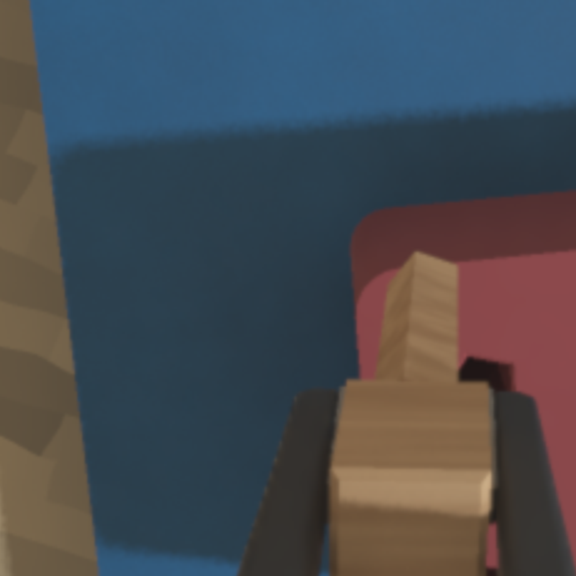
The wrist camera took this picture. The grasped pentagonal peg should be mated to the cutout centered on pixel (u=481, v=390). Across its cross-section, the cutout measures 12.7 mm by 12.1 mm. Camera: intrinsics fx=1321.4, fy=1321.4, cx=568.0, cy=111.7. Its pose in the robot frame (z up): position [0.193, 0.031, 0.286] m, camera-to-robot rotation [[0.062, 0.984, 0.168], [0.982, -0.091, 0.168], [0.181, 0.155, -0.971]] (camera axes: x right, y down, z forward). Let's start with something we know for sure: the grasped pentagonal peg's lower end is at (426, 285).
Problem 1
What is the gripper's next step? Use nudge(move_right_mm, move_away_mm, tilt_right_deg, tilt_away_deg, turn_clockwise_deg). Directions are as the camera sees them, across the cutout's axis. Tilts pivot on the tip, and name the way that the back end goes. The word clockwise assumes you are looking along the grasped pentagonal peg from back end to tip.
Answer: nudge(3.8, 26.4, 7, -4, -6)
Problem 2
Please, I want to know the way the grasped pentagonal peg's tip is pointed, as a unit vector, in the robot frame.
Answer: [-0.09, 0.11, -0.99]
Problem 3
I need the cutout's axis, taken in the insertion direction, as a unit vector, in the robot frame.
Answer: [0.00, 0.00, -1.00]
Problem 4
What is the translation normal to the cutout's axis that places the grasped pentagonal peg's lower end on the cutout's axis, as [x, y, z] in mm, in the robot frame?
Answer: [25.1, 9.0, 0.0]
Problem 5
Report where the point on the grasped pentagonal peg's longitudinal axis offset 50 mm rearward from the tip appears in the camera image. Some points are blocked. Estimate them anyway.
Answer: (415, 438)
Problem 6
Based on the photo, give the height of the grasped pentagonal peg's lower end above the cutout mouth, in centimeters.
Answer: 1.61 cm
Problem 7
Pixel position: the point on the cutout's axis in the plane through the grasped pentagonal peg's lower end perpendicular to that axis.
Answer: (492, 425)
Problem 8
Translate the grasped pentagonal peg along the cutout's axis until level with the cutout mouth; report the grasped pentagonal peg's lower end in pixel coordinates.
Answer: (419, 259)
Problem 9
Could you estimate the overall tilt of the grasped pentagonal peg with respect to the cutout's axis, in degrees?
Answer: 8°
